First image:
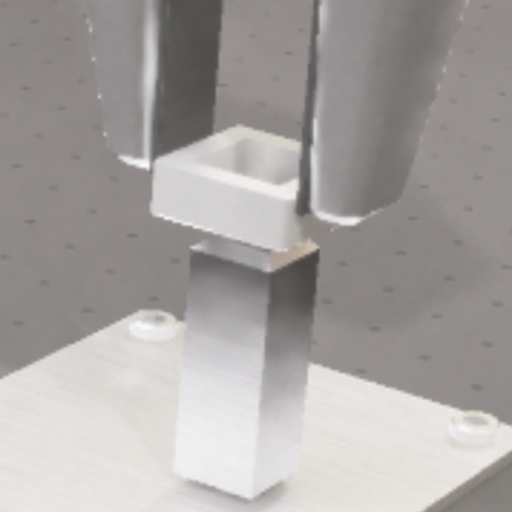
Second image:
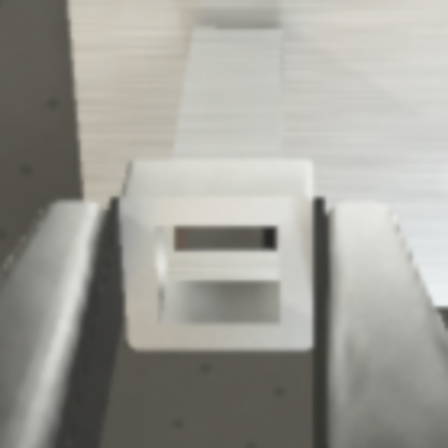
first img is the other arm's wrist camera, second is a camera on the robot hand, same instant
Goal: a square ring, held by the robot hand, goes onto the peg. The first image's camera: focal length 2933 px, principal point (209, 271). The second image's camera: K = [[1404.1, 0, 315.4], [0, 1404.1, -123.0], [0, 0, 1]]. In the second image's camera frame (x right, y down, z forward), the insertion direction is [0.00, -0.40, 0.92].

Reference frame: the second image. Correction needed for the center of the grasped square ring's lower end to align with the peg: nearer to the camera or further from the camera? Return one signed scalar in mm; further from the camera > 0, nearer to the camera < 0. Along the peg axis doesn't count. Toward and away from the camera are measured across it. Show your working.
The second image: leading end at (222, 233), peg at (224, 218)
The first image: leading end at (258, 213), peg at (256, 235)
Let g be the gap along the axis, d the offset away from the second image's camera, and s the offset to the right in the second image
s ≈ 0.0 mm
In the second image it looks 1.5 mm out along the axis: 0.6 g + 0.8 d = 1.5
In the first image it looks 2.5 mm out along the axis: 0.94 g + 0.28 d + 0.2 s = 2.5
Solving: g = 2.7 mm, d = -0.2 mm
=> 0.2
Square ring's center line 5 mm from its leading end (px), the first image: (261, 171)
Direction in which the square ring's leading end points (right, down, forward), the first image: [-0.07, 0.93, 0.36]
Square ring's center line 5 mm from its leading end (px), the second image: (219, 266)
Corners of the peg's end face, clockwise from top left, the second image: (184, 186), (261, 186), (262, 249), (187, 248)
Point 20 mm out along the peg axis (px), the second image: (210, 359)
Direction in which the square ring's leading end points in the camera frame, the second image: [0.00, -0.40, 0.92]
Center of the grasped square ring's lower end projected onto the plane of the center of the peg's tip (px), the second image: (224, 217)
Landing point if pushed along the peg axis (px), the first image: (256, 236)
